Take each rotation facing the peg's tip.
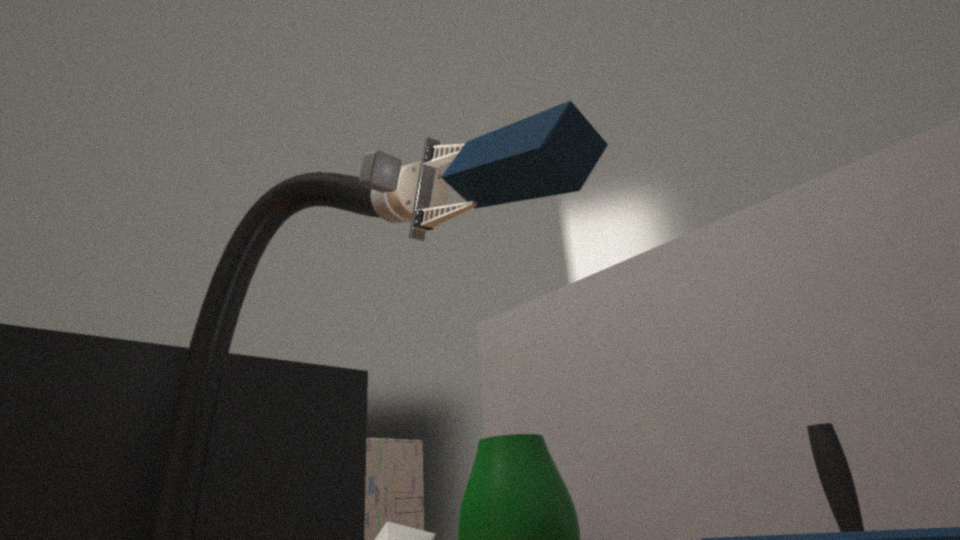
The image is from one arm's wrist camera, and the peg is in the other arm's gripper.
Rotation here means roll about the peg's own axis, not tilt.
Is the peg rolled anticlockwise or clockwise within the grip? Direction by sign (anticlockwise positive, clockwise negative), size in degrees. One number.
-27
